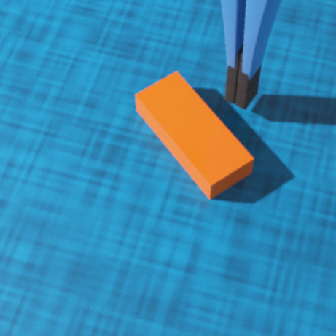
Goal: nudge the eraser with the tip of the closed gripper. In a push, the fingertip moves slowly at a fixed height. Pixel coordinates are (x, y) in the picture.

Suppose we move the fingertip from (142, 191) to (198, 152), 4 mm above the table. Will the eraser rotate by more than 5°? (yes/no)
yes
